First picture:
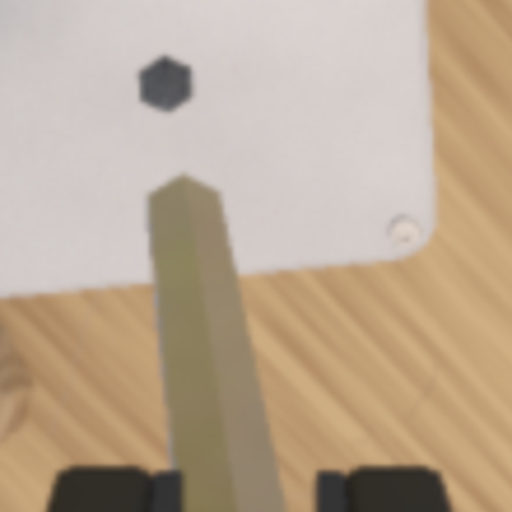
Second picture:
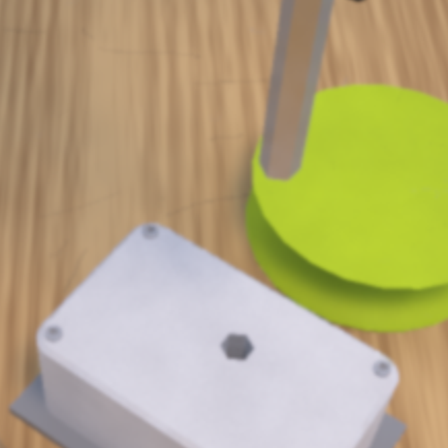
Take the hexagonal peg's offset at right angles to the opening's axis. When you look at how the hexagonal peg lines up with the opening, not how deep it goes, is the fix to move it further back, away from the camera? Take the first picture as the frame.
Yes
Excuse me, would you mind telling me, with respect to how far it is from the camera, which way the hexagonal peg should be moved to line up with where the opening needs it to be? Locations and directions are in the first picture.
Farther from the camera
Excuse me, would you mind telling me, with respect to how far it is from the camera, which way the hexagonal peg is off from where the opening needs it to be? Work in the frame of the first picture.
Too near the camera
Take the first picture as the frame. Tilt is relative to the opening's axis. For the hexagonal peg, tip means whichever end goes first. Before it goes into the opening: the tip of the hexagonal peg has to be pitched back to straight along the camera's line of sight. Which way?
Away from the lens
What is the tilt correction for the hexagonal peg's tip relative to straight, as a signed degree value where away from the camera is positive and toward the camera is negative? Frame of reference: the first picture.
+3°
